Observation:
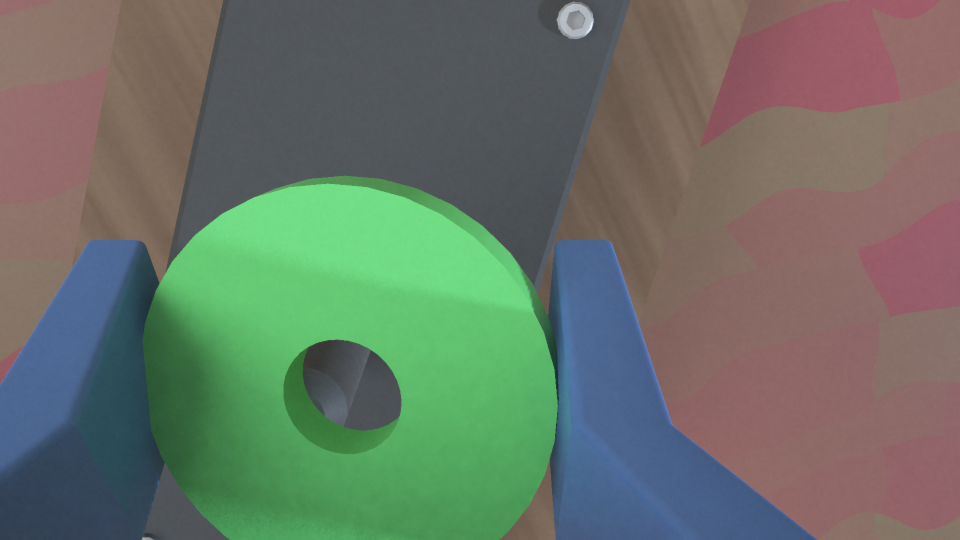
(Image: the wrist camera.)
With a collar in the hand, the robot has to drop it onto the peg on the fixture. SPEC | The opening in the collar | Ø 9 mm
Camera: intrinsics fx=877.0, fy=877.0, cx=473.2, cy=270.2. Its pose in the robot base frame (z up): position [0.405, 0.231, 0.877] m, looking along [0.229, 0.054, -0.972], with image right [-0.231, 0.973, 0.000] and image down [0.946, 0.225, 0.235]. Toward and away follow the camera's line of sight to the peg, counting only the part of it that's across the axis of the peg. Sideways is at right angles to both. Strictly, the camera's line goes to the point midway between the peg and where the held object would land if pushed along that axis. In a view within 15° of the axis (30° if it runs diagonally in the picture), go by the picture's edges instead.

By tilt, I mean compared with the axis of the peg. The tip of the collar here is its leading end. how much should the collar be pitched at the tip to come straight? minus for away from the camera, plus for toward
-4°

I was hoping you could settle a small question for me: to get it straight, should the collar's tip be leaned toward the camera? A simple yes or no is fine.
No

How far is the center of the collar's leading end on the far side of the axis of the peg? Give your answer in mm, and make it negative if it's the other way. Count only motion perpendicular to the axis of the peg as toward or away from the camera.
-10.9

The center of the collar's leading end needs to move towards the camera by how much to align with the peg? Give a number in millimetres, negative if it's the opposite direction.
-10.9

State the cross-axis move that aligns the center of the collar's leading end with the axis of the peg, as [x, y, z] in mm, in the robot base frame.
[10.1, -5.1, 0.0]

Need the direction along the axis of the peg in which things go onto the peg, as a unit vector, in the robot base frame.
[0.00, 0.00, -1.00]

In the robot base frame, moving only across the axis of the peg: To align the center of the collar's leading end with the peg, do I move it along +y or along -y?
-y

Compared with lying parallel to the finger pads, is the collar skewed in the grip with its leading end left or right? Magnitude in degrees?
right, 9°

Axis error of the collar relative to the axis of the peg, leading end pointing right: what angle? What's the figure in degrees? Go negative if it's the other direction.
8

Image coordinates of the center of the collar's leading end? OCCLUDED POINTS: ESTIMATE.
[357, 377]

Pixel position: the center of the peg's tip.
[300, 416]

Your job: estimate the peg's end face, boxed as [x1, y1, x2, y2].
[276, 393, 324, 438]

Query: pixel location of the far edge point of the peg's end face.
[291, 436]

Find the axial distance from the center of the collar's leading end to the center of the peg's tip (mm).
12.6 mm

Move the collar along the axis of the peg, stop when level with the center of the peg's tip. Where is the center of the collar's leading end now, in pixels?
[375, 328]
